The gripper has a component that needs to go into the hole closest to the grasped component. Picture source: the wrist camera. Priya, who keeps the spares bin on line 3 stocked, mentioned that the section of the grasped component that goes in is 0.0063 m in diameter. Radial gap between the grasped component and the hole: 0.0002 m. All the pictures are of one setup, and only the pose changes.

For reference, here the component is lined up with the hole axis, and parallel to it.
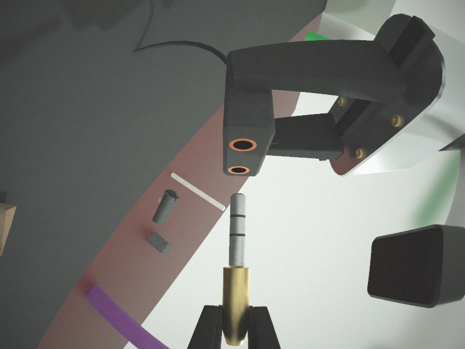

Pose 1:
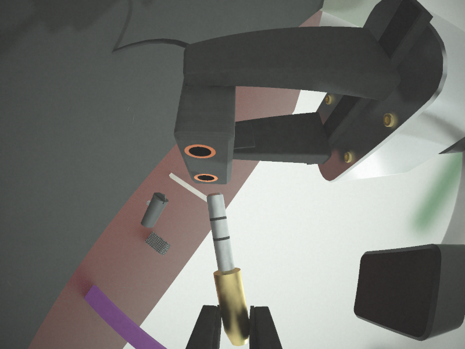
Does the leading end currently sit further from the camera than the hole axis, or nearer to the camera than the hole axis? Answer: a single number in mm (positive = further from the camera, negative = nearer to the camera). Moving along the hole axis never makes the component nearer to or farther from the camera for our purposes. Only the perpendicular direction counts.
-1

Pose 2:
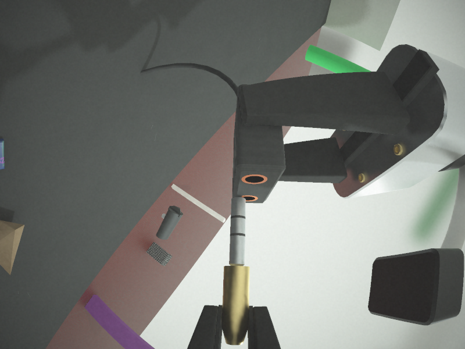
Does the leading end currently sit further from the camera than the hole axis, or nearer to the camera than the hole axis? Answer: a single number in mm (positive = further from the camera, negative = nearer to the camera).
-2

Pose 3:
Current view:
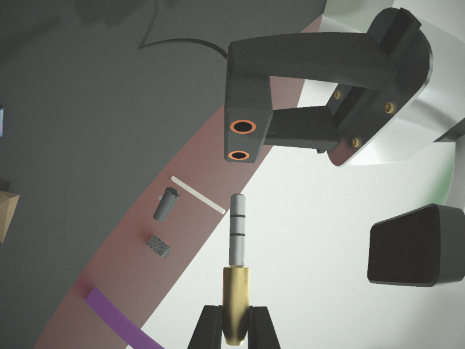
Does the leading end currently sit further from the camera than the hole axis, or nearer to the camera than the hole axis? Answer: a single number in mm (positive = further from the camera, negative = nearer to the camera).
0

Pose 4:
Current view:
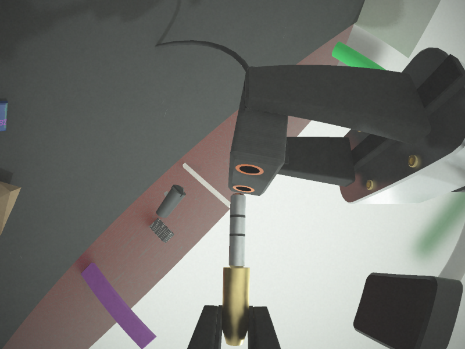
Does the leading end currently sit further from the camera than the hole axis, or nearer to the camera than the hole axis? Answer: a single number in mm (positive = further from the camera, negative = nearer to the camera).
0

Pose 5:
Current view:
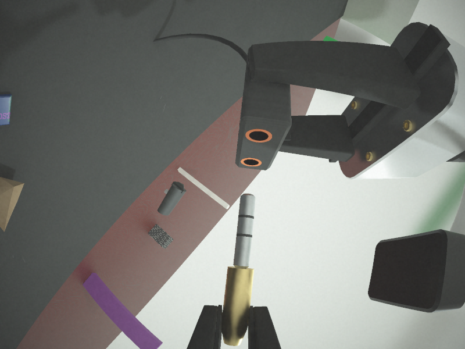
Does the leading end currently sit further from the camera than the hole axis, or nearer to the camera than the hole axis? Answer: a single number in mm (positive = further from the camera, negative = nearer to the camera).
0

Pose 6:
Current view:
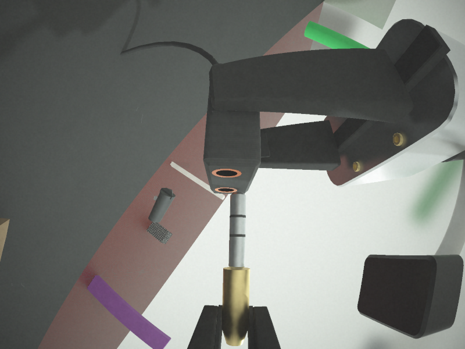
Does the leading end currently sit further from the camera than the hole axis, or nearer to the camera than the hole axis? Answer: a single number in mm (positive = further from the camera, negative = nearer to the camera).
-1

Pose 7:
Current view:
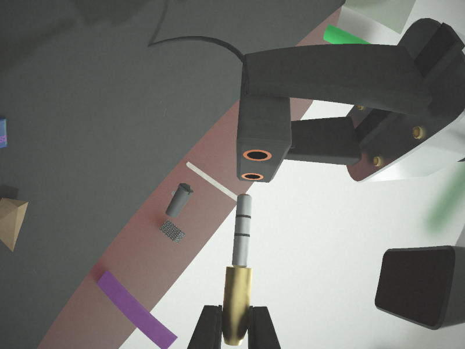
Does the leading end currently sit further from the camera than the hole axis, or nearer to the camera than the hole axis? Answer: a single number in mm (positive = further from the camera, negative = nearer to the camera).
3
